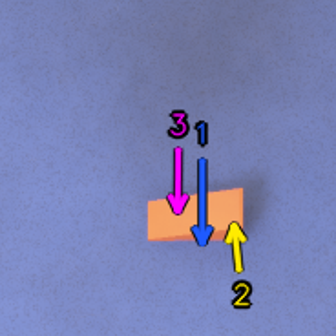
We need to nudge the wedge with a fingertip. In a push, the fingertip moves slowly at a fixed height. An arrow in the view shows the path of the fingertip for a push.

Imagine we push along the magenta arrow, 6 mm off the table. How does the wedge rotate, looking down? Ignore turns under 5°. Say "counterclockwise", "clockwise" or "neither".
counterclockwise
